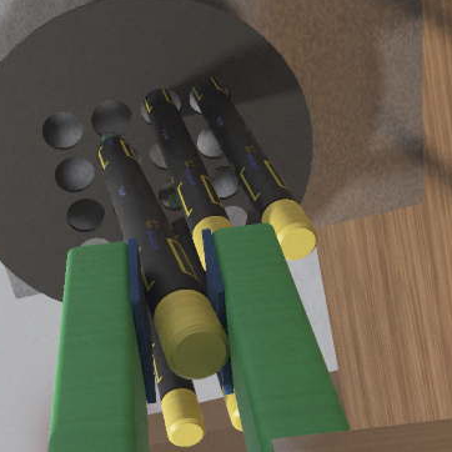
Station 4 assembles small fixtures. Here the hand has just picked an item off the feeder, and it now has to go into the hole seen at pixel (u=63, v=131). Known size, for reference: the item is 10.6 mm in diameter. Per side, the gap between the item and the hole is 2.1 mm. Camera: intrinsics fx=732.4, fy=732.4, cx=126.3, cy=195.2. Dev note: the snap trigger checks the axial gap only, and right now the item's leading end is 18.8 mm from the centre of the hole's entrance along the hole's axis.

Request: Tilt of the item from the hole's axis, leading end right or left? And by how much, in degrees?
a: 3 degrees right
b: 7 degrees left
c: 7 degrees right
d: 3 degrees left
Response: d
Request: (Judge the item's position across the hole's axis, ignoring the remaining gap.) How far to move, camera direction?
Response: 5.2 mm away from the camera.
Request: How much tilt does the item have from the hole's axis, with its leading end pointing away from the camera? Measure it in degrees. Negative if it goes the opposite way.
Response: 8
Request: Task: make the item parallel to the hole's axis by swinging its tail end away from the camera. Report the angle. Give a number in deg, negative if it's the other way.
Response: 8
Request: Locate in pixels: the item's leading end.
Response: [105, 133]
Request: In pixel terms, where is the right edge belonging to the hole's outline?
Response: [83, 128]
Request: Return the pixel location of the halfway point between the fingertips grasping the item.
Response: [175, 283]
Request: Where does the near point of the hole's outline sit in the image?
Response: [59, 112]
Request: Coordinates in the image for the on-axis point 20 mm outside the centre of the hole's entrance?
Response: [65, 155]
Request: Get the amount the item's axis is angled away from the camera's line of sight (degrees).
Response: 17 degrees
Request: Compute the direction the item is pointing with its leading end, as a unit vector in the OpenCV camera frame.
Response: [-0.14, -0.34, 0.93]
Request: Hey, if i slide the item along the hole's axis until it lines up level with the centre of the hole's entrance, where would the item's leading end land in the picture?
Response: [100, 112]
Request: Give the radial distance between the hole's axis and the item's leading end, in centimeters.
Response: 1.53 cm
